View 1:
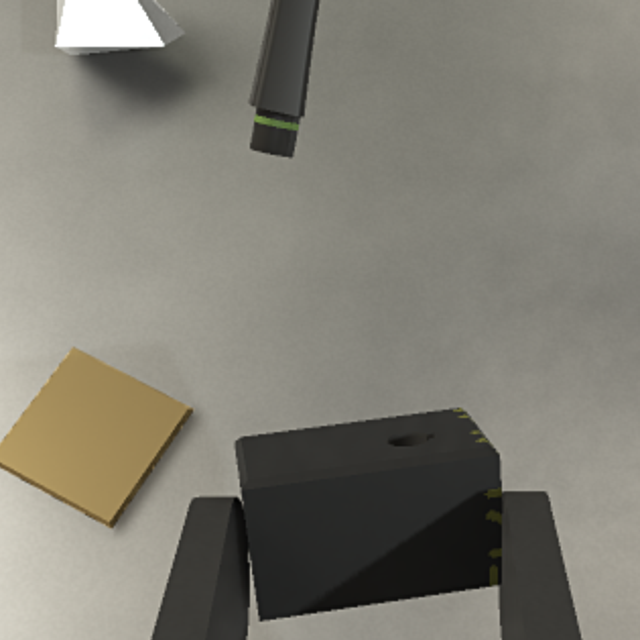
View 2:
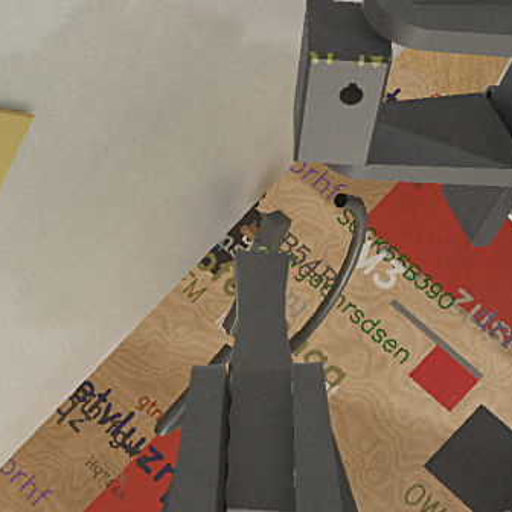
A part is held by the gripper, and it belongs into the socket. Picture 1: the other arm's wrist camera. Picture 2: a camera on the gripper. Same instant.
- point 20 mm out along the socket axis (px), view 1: [393, 255]
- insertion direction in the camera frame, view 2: [0.01, -0.85, 0.53]

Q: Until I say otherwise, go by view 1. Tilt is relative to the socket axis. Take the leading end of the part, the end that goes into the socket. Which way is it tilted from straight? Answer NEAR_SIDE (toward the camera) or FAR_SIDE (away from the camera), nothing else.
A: NEAR_SIDE

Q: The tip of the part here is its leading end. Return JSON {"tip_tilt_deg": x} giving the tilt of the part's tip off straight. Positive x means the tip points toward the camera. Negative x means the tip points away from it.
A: {"tip_tilt_deg": 2}
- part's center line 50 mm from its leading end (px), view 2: [259, 453]
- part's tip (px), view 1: [268, 152]
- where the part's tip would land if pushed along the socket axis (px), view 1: [297, 409]
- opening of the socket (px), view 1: [407, 439]
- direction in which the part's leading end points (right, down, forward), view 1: [-0.21, 0.93, 0.31]

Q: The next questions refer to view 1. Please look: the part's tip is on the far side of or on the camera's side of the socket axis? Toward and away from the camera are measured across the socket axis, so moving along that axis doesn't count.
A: far side

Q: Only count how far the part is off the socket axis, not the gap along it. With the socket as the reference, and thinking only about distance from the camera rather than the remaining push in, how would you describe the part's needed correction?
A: Closer to the camera
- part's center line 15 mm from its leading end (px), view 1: [293, 10]
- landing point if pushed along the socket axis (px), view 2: [263, 132]
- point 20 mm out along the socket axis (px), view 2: [355, 173]

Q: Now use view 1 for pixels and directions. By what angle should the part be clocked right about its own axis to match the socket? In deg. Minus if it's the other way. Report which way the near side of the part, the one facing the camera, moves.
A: 1

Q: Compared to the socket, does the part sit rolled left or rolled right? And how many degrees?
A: left, 1°
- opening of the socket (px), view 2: [351, 95]
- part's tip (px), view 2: [261, 250]

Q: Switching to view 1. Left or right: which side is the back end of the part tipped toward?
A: Right

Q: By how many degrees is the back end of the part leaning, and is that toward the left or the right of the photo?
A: 17°, toward the right.
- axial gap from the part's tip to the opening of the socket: 30 mm

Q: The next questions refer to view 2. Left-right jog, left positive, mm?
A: -17 mm
